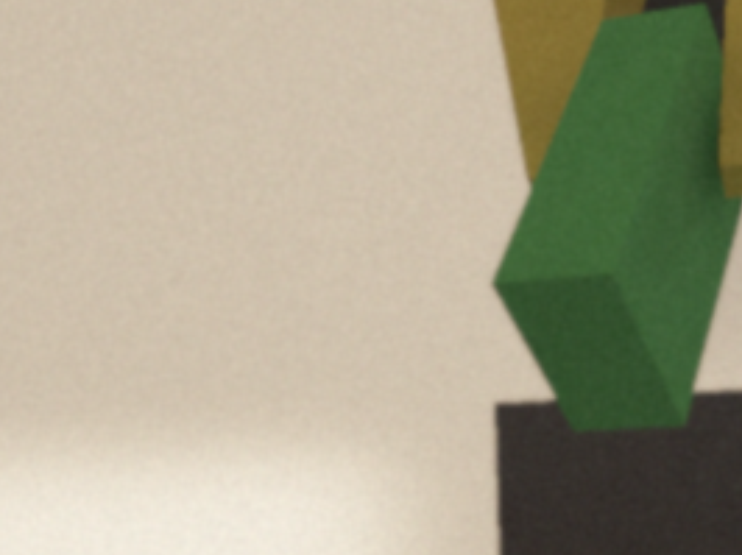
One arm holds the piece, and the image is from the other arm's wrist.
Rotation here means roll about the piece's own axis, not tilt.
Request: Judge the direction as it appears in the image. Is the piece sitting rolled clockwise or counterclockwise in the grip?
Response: counterclockwise
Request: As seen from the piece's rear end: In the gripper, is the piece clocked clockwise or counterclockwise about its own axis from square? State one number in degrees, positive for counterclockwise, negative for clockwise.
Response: -7
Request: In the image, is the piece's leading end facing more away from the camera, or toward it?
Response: toward
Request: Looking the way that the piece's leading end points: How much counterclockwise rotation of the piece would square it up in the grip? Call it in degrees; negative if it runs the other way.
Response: 7
